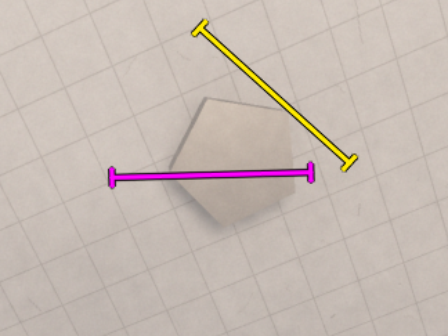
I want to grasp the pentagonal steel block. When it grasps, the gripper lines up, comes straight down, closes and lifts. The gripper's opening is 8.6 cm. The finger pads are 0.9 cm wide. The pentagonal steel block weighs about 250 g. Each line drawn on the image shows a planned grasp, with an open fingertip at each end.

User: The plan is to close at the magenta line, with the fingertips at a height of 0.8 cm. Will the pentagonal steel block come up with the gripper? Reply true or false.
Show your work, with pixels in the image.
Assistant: Open fingertips: (112, 177) and (310, 172)
Way in: clear.
The fingers overlap it by 0.9 cm from their tips.
Width at the pads: 5.0 cm
Once gripped, the pads press on it about 20° from head-on.
Weight: about 250 g
Center of mass: (234, 159), 0.7 cm horizontally from the middle of where it's gripped
The pads can hold that.
Answer: true
